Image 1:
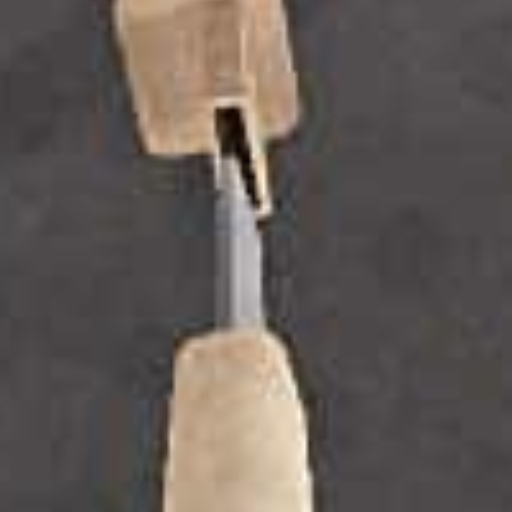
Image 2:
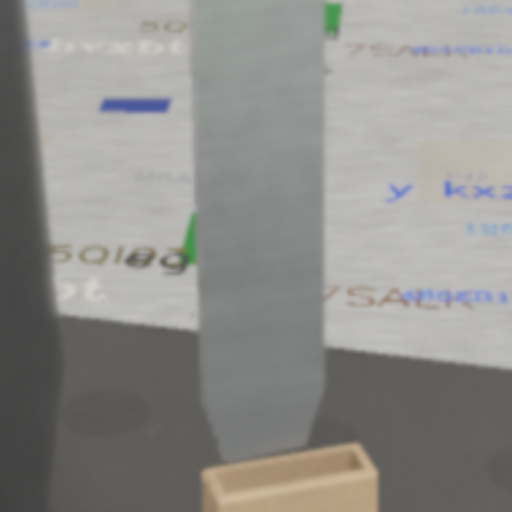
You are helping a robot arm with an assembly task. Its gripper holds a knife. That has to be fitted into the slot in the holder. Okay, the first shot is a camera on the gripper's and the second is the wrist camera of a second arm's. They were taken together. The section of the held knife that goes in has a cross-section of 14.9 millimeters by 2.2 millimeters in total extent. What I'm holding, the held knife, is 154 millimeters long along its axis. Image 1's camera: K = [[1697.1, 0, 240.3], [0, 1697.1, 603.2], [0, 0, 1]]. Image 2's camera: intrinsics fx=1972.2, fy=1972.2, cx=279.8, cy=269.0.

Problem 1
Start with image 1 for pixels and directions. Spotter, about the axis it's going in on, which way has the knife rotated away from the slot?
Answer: Counterclockwise

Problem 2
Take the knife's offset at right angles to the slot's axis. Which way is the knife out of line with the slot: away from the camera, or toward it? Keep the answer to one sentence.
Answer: It is out of line away from the camera.

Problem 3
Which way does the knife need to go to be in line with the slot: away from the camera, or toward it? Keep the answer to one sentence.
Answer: It needs to go toward the camera.
